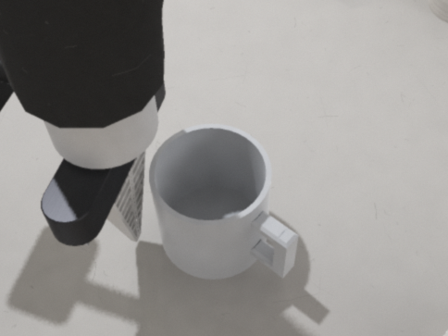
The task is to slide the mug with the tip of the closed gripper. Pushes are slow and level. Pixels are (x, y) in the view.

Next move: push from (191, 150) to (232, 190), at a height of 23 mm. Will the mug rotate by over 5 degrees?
Yes
